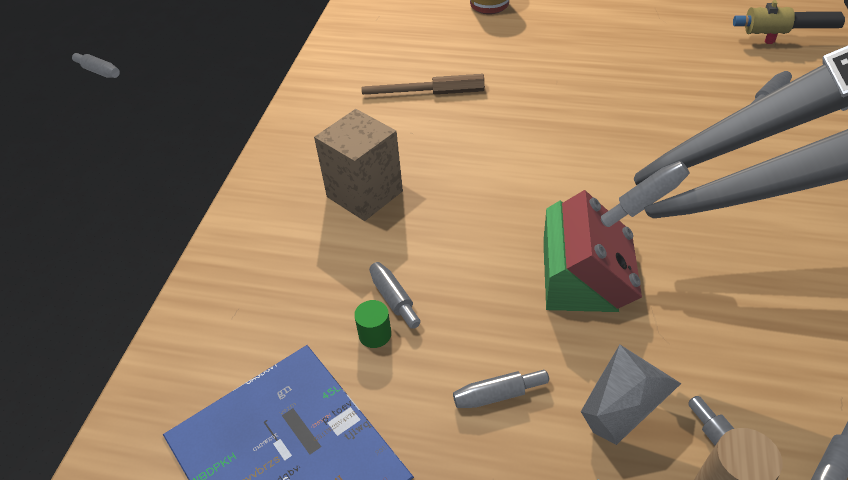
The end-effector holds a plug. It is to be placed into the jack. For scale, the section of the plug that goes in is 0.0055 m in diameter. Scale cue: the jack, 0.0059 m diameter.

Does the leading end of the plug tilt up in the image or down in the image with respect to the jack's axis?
down

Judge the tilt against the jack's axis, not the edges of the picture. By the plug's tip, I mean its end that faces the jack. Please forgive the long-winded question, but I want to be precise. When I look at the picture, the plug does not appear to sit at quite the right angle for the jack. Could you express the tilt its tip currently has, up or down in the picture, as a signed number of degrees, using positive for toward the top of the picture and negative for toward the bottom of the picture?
-5°

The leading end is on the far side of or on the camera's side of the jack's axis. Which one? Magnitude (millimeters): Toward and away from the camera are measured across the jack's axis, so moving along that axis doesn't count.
camera's side, 12.9 mm

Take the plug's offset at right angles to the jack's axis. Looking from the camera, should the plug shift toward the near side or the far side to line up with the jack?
Far side

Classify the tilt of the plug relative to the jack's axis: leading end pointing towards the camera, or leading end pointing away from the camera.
towards

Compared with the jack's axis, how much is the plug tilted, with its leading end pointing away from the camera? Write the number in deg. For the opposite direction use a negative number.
-5

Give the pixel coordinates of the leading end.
(603,222)

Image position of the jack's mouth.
(621,261)

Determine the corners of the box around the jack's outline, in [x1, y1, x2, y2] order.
[617, 254, 625, 267]

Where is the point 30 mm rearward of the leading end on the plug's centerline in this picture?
(667,179)

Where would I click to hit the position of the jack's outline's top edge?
(617,254)

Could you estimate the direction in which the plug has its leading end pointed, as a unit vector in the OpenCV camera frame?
[-0.69, 0.54, 0.48]

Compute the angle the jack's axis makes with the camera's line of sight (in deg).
68°

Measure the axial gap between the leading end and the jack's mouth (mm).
6.9 mm

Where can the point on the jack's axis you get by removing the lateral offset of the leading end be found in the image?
(635,253)

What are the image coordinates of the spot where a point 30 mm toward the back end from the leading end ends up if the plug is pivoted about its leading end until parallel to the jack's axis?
(669,186)

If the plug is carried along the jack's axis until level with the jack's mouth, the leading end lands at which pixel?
(589,230)

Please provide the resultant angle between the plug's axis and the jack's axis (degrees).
7°
